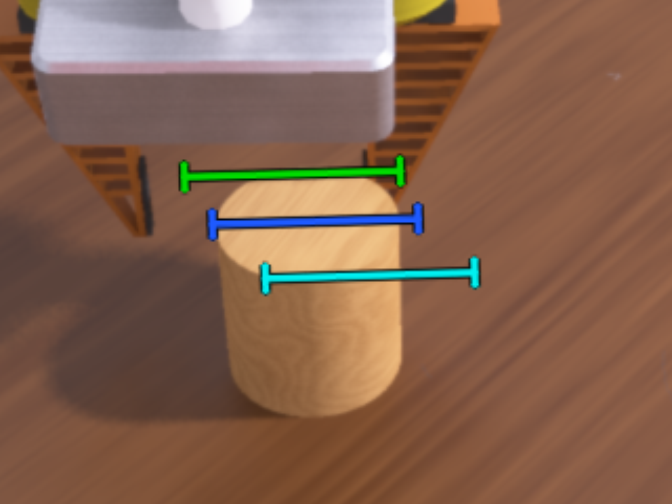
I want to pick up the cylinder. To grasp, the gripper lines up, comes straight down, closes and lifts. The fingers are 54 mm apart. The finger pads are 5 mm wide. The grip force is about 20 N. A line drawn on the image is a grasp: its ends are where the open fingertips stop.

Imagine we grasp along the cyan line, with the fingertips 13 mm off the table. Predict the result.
A finger hits the cylinder on the way in.
